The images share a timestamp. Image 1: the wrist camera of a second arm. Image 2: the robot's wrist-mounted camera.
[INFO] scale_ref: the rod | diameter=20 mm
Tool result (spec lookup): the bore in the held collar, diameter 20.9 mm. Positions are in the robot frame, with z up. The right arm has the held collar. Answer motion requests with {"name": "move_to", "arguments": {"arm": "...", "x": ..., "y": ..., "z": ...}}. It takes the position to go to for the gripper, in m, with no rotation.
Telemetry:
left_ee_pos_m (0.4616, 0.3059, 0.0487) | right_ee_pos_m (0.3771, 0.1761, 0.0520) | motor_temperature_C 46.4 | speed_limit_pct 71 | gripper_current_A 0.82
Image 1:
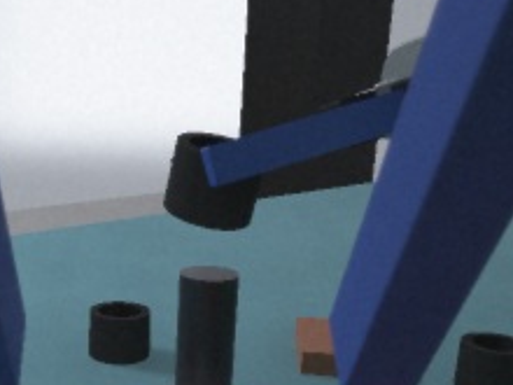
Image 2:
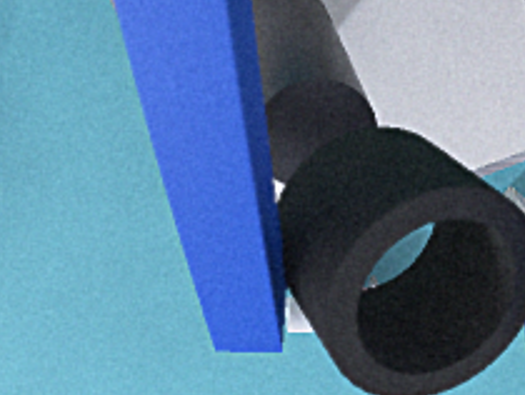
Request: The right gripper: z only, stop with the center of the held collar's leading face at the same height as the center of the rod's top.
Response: {"name": "move_to", "arguments": {"arm": "right", "x": 0.3771, "y": 0.1761, "z": 0.0309}}
